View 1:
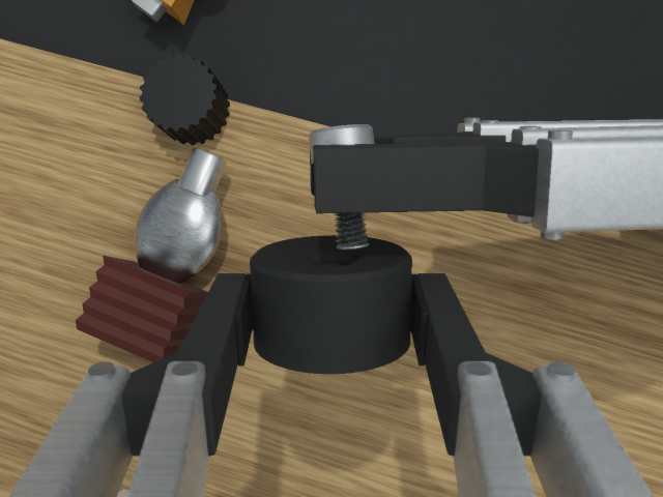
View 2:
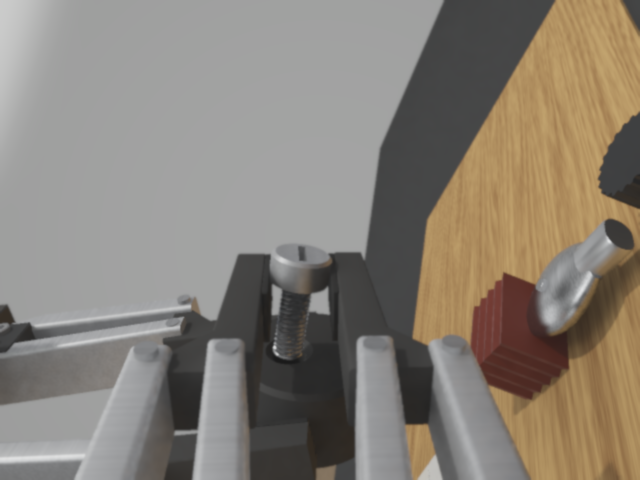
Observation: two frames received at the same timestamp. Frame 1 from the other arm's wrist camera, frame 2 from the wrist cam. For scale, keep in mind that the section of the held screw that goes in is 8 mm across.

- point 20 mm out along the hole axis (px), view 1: [331, 175]
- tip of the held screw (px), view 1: [352, 247]
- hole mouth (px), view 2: [289, 350]
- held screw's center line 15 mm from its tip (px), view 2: [295, 301]
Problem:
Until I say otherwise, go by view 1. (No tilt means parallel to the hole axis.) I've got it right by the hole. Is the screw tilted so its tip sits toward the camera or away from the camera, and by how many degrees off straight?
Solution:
Tip toward the camera, 8°
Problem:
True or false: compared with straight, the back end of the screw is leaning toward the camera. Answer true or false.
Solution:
false
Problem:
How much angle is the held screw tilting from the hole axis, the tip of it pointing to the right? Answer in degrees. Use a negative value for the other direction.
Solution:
+6
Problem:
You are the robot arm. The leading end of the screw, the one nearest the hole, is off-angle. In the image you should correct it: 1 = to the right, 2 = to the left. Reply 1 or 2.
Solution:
2
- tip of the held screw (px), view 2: [287, 352]
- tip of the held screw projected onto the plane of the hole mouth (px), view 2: [288, 360]
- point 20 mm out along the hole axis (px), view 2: [287, 286]
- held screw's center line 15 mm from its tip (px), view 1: [346, 184]
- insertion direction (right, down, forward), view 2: [0.00, 0.91, 0.42]
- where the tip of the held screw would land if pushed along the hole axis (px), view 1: [353, 258]
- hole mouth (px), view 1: [332, 258]
